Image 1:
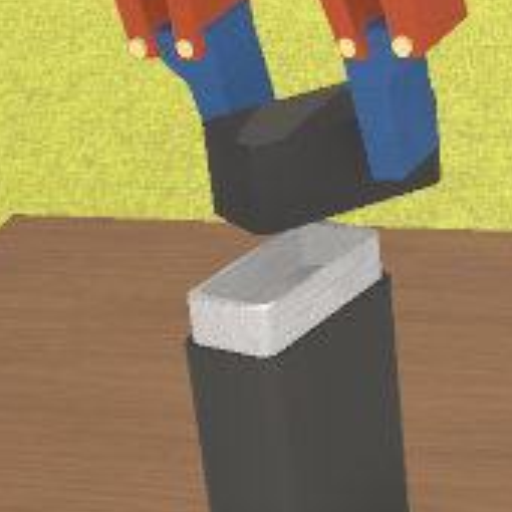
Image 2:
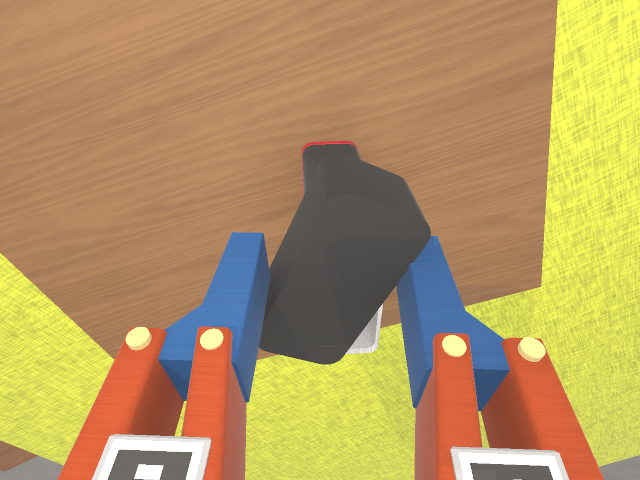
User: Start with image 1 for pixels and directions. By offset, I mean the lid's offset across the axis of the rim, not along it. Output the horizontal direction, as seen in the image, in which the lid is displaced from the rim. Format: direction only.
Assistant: right
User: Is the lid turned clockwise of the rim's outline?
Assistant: Yes.
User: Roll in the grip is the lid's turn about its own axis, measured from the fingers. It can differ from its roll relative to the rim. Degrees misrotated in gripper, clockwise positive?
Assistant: +24.6°
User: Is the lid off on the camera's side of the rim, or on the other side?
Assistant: the other side
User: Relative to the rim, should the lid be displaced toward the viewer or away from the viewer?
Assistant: Toward the viewer
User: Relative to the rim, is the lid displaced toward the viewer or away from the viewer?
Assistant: Away from the viewer
